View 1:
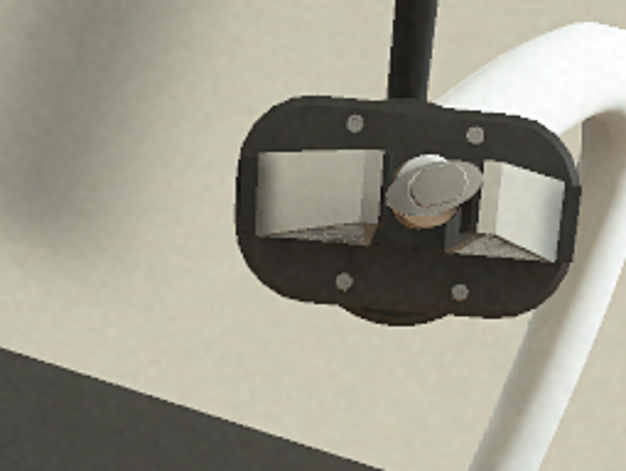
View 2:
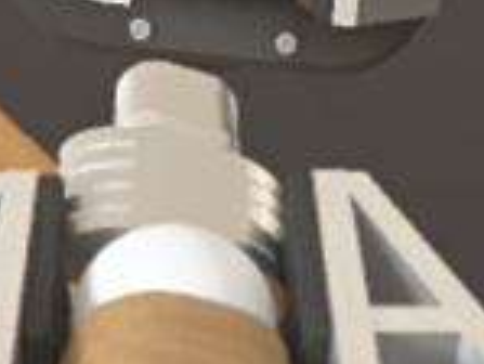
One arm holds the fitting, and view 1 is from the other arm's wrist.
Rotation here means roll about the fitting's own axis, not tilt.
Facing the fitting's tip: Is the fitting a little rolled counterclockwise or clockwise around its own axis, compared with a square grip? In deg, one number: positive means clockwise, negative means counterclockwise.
-18.8
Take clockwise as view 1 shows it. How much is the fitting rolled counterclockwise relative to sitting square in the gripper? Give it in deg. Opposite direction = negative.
18.8
